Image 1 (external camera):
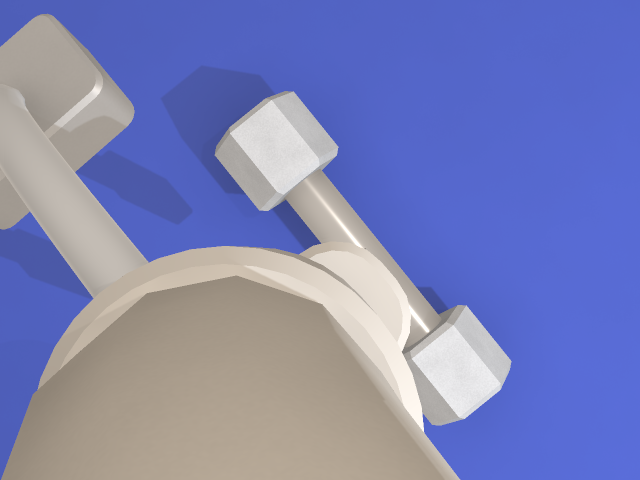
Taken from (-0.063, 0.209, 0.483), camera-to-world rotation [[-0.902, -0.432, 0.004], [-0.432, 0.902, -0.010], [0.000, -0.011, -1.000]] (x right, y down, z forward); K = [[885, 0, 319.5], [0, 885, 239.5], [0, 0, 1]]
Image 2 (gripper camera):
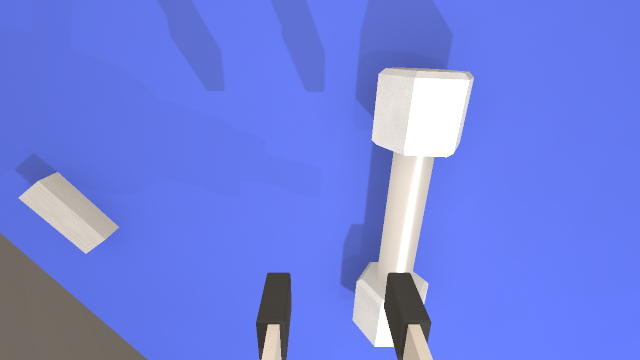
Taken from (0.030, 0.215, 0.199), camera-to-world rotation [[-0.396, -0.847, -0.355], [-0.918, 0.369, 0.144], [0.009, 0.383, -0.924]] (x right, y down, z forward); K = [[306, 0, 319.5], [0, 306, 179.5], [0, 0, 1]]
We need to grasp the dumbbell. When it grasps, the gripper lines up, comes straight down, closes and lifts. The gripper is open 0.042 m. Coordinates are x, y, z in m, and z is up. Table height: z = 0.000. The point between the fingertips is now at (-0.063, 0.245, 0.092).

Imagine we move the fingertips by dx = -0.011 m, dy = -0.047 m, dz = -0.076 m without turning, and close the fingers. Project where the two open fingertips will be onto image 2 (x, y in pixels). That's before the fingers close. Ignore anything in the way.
(371, 197) and (434, 197)

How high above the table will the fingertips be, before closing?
0.016 m

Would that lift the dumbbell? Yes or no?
Yes

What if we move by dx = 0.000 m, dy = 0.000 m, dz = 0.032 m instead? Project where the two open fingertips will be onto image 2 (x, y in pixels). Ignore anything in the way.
(284, 356) and (404, 355)

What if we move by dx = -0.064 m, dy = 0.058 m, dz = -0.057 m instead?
(263, 323) and (321, 323)

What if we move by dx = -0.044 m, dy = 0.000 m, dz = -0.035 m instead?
(327, 302) and (396, 302)
